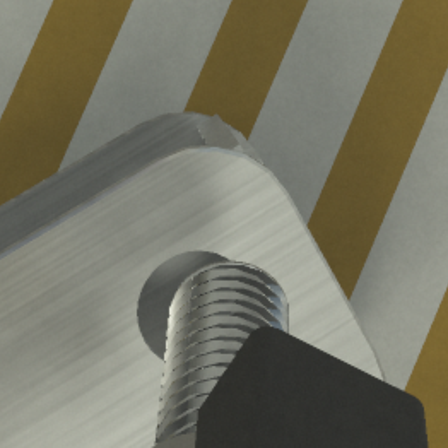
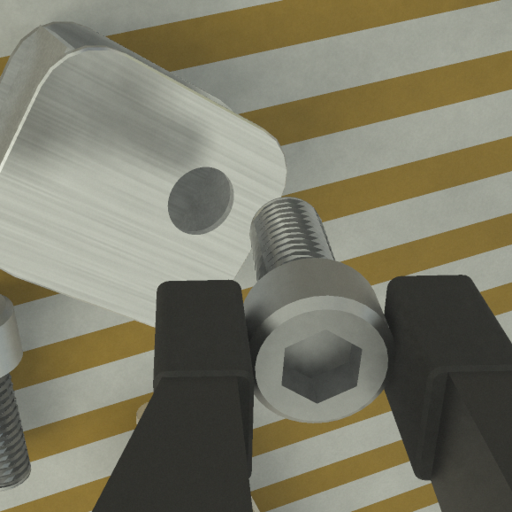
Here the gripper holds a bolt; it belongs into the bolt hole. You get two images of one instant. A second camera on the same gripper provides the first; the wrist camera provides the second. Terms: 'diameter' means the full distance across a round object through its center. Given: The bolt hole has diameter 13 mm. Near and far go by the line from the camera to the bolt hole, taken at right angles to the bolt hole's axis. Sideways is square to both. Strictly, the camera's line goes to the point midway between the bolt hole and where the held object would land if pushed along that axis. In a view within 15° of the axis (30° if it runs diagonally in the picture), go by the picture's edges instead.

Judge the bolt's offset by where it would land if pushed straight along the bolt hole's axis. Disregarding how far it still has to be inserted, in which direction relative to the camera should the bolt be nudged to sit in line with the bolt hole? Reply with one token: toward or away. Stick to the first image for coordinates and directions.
away
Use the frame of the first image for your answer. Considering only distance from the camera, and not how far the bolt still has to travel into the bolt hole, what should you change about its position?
Move it farther from the camera
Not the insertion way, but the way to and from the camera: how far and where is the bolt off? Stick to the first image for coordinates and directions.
5 mm too close to the camera
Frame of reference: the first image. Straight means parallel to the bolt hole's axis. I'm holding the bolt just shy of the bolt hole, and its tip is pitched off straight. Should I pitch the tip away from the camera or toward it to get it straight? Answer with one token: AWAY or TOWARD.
AWAY
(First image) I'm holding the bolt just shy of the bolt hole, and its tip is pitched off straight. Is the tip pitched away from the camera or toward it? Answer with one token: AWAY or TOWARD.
TOWARD
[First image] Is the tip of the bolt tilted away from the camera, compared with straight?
No
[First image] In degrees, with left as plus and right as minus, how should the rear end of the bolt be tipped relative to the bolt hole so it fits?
-16°
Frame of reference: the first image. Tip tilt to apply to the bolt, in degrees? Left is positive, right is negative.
+16°
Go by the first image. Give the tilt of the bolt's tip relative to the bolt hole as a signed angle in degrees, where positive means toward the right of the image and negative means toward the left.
+16°
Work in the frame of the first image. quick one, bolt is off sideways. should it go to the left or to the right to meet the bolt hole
to the left
